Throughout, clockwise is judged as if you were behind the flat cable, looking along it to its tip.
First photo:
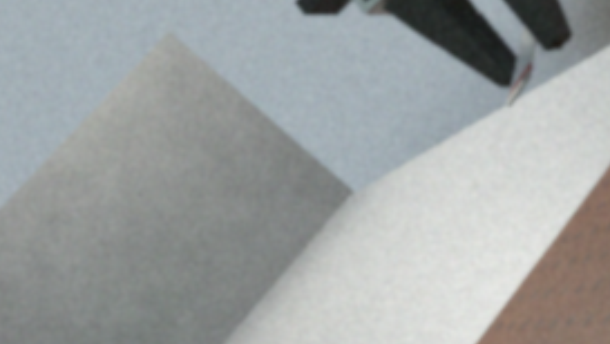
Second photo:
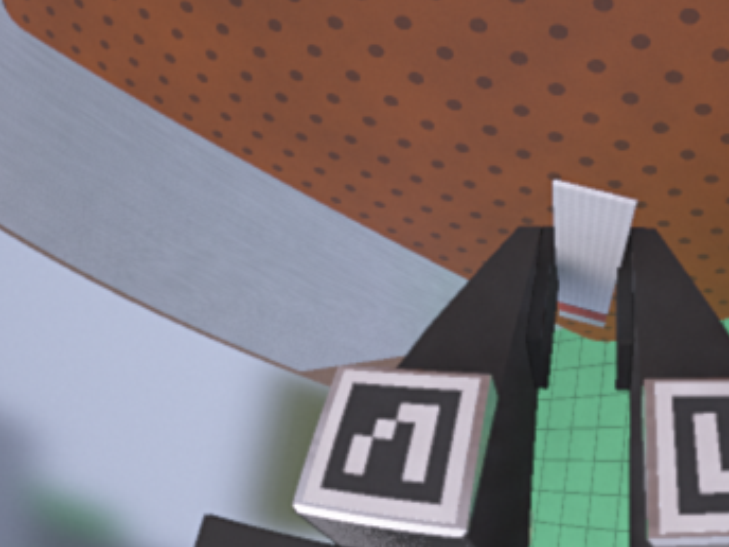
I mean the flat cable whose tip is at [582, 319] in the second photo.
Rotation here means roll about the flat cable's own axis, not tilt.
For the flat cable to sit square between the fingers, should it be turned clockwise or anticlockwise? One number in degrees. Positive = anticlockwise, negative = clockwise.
13
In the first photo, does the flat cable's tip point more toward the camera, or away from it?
toward
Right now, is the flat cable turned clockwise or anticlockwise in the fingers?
clockwise
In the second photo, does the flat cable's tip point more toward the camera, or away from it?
away
